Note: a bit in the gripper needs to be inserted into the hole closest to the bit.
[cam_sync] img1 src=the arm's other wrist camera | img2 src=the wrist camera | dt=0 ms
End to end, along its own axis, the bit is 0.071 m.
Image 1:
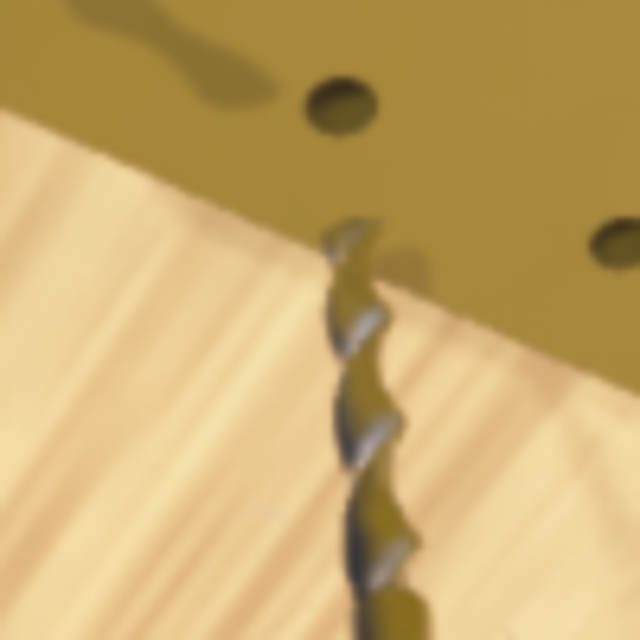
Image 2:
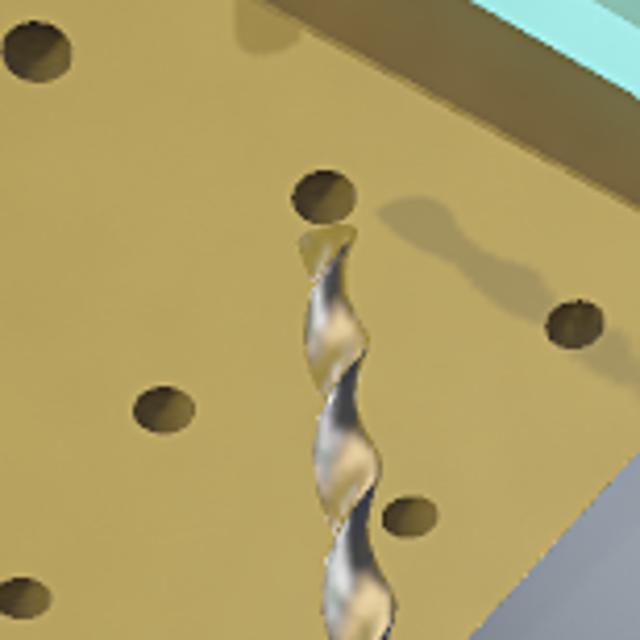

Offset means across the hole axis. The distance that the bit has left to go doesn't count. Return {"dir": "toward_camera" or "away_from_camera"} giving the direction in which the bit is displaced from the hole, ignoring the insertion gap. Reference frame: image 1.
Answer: {"dir": "away_from_camera"}

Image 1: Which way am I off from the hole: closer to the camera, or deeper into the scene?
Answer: Deeper into the scene.

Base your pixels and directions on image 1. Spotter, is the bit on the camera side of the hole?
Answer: No

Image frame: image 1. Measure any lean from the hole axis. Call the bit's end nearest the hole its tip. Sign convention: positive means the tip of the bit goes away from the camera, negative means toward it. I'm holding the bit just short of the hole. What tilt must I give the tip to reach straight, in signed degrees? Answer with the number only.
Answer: -8
